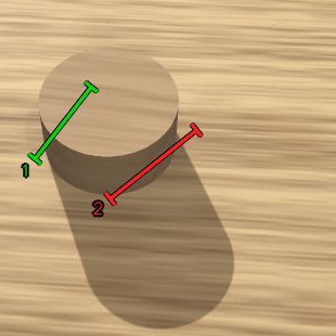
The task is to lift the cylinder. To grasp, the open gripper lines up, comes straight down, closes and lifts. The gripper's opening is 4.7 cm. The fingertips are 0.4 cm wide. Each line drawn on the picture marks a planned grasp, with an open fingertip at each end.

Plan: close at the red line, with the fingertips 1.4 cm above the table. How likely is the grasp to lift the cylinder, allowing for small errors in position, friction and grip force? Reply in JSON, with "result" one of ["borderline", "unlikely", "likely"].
{"result": "unlikely"}
